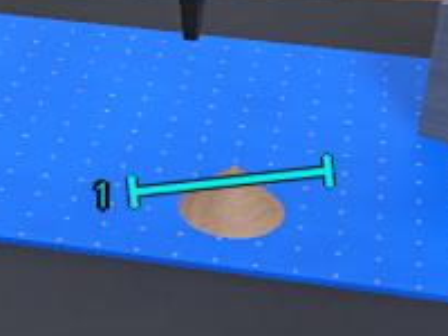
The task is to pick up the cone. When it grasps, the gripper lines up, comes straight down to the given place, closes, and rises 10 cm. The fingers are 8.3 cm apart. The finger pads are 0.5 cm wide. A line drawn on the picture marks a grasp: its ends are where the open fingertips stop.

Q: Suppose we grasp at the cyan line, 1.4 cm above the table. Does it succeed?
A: No.
